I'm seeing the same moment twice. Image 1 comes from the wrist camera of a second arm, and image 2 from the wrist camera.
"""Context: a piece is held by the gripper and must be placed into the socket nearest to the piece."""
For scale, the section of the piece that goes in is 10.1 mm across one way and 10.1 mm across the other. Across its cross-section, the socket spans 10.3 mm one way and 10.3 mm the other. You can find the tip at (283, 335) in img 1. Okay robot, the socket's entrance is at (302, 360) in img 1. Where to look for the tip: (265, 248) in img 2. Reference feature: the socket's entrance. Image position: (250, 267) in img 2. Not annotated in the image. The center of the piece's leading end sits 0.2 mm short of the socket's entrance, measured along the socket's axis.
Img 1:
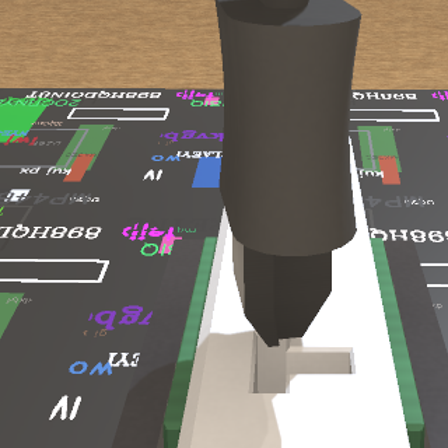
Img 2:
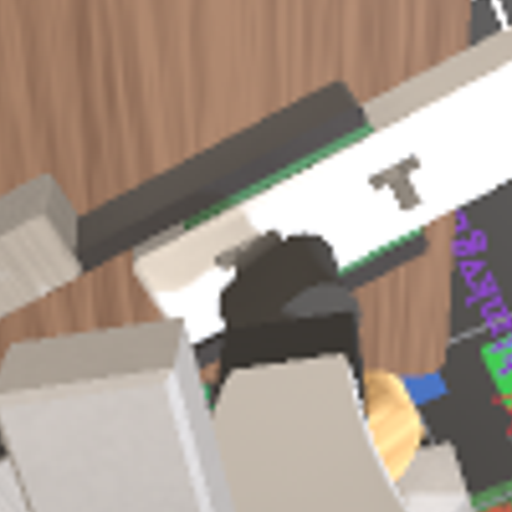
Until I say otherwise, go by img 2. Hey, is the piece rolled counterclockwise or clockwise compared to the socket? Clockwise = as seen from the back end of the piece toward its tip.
counterclockwise
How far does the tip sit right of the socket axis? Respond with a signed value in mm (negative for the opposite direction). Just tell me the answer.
3.8
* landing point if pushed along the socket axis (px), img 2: (265, 248)
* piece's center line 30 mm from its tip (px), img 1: (282, 78)
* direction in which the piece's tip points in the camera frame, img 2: [-0.17, -0.41, 0.90]
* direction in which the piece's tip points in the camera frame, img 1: [0.00, 0.97, 0.25]
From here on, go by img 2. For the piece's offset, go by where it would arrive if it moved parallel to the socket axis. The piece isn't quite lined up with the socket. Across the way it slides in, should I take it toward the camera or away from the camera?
away
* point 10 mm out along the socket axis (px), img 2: (255, 289)
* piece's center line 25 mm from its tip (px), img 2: (283, 305)
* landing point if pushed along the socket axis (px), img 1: (283, 336)
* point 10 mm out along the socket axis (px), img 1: (303, 276)
